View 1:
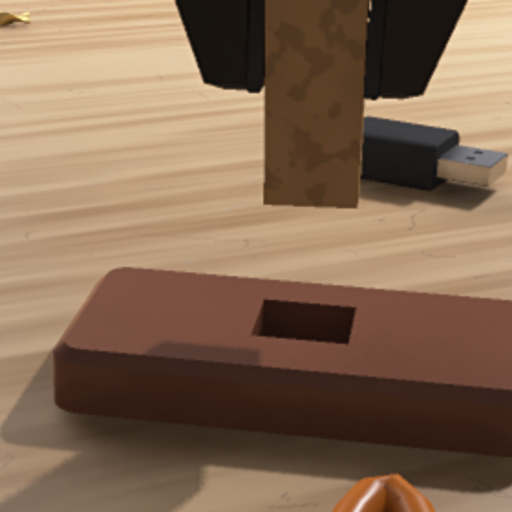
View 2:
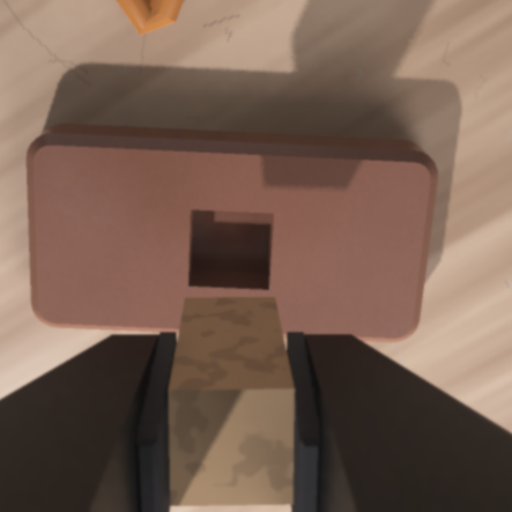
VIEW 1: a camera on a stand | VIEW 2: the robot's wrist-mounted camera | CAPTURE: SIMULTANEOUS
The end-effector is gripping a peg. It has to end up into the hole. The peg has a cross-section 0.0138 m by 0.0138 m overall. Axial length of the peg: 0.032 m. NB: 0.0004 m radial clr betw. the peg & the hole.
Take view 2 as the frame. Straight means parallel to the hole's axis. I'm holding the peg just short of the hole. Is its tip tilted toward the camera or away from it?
Away from the camera.
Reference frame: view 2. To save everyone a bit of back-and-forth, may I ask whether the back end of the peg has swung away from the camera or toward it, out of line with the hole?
Toward
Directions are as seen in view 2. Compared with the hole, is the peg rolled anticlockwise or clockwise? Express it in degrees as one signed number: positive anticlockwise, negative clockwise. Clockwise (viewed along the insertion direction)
3
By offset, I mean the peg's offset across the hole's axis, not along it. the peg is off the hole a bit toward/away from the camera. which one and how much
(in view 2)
away, 7 mm
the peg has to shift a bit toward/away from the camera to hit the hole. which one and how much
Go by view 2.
toward, 7 mm
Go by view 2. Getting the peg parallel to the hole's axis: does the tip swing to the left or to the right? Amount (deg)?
right, 1°
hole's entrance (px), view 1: (304, 321)
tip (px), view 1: (313, 186)
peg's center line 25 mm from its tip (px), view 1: (318, 23)
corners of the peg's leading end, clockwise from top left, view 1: (271, 165), (361, 169), (357, 208), (263, 204)
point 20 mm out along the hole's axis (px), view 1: (312, 194)
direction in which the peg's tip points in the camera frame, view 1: [0.01, 0.82, 0.58]
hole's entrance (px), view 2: (230, 250)
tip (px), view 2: (230, 340)
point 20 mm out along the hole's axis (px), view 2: (228, 300)
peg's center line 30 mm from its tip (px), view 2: (231, 440)
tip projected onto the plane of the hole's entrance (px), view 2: (231, 287)
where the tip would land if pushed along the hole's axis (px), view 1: (306, 303)
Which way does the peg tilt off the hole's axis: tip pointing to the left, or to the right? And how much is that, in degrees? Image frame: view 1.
right, 2°
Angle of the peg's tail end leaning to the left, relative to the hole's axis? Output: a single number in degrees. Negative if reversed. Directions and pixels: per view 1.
2
